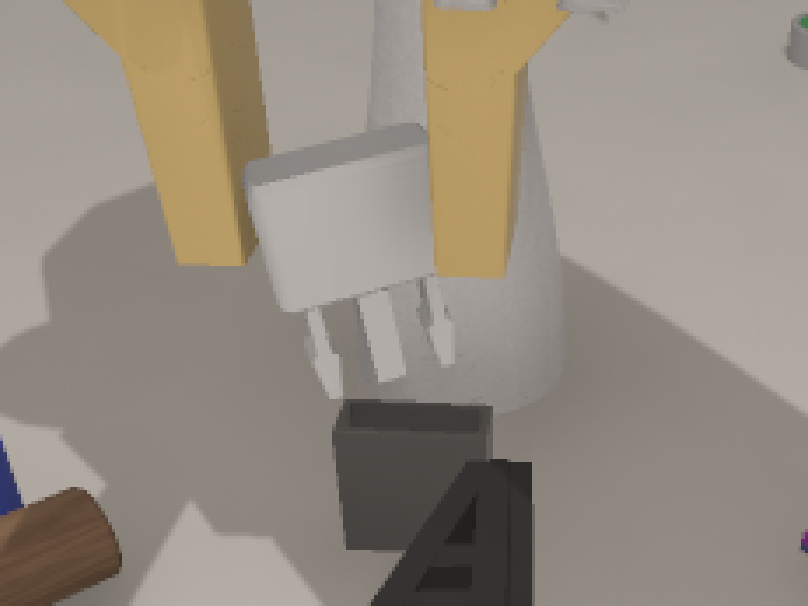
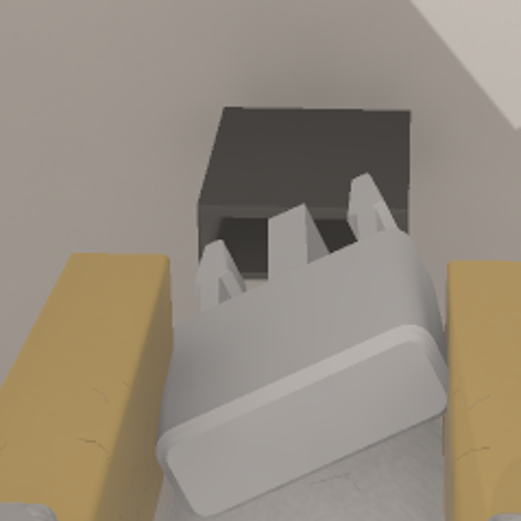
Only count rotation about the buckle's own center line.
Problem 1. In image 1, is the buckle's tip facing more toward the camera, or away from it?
Away
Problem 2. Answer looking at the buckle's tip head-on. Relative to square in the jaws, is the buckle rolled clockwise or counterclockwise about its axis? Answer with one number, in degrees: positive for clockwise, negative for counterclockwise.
25
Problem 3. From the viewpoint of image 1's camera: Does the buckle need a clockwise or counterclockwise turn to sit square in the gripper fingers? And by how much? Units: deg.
Clockwise, 25°
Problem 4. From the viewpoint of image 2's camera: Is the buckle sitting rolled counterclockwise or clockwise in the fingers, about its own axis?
Counterclockwise
